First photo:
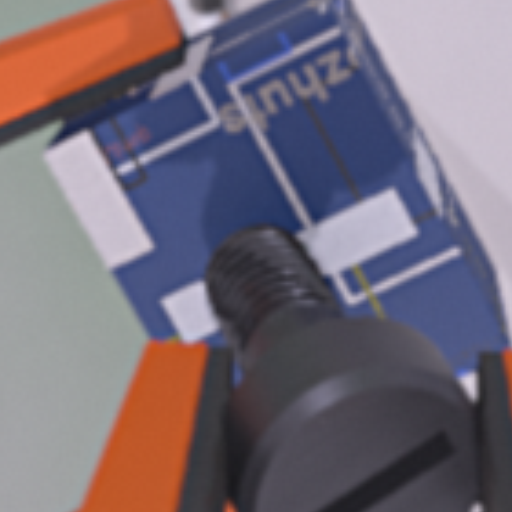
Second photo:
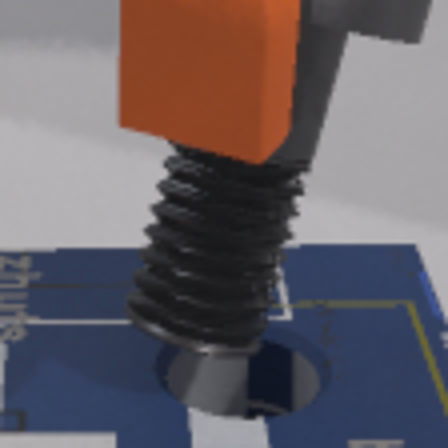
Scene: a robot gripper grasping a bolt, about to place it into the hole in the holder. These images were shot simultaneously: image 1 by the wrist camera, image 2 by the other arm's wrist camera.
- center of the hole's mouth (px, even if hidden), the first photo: (269, 294)
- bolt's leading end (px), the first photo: (255, 270)
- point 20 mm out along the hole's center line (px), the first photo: (257, 382)
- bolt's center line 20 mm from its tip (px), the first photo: (312, 378)
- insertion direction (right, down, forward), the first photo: [0.05, -0.18, 0.98]
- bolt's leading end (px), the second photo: (191, 332)
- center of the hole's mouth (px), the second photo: (242, 367)
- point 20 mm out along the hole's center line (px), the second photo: (246, 145)
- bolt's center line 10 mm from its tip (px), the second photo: (222, 215)
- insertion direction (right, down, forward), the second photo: [0.02, 0.94, 0.33]
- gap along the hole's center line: 3 mm
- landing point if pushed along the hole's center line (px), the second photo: (190, 363)
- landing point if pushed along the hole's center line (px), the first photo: (257, 259)
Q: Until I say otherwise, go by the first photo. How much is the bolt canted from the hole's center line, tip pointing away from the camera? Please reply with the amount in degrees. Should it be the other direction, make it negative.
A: -5
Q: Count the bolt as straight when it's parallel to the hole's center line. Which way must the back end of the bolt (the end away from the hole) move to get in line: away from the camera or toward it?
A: Toward it
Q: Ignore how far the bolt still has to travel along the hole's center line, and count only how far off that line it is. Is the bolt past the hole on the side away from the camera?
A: No
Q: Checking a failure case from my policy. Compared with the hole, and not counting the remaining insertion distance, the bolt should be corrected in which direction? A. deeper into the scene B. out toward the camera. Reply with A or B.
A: A
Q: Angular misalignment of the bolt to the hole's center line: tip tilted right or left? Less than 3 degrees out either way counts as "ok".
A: left
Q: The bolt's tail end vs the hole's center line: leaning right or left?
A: right
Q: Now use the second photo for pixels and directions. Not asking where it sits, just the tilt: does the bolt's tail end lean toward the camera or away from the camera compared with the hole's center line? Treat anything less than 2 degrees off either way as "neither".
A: away
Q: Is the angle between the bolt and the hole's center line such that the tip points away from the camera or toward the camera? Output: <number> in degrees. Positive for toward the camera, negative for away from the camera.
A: +15
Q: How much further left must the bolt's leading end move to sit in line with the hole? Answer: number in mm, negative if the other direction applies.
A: -4
